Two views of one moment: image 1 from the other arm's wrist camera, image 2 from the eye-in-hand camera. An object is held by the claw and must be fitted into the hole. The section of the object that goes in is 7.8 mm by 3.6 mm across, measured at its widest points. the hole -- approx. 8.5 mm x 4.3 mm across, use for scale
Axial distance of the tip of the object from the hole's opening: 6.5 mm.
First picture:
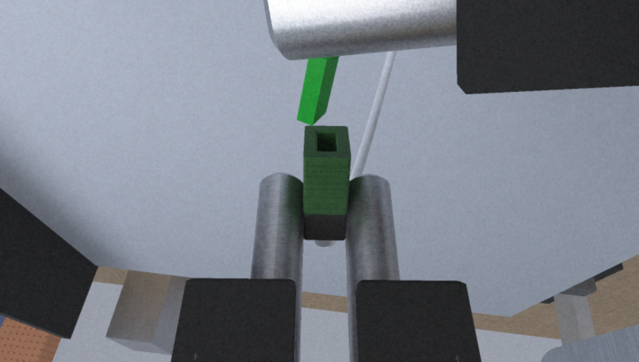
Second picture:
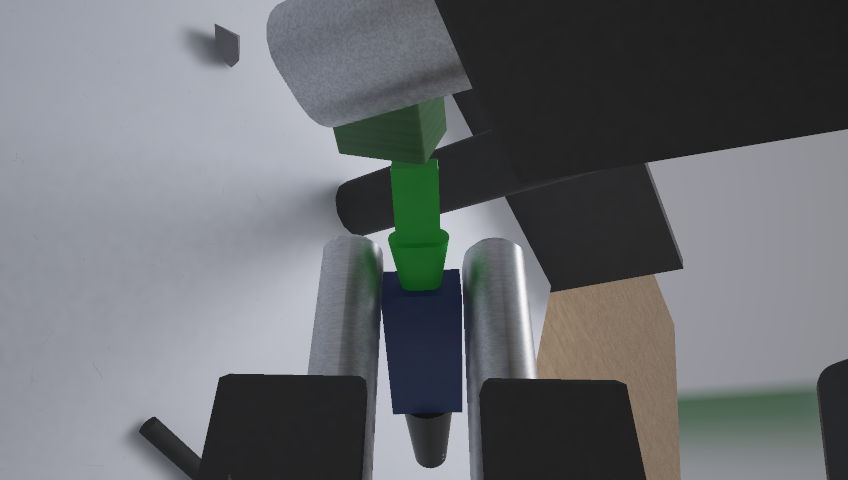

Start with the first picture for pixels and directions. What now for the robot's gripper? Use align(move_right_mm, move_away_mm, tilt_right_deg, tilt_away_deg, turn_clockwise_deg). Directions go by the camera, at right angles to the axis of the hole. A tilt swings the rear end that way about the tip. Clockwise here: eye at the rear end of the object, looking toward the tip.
align(3.4, 1.3, -11, 0, -22)

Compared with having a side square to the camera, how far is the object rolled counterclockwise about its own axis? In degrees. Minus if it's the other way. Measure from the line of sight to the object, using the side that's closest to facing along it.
-18
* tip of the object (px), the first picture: [311, 116]
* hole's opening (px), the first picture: [326, 140]
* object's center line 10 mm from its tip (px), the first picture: [321, 71]
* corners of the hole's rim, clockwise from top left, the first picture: [317, 131], [335, 131], [337, 150], [317, 150]
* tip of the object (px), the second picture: [414, 163]
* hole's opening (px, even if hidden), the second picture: [393, 140]
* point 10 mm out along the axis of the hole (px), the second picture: [402, 192]
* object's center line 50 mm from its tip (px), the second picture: [426, 379]
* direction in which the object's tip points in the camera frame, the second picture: [-0.04, -0.84, -0.54]
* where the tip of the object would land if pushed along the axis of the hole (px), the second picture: [409, 129]
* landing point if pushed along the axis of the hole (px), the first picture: [311, 143]

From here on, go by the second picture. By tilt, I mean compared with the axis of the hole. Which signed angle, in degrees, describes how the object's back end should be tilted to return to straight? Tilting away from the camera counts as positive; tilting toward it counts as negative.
+9°

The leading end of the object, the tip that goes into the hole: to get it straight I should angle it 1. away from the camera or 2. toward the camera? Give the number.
2
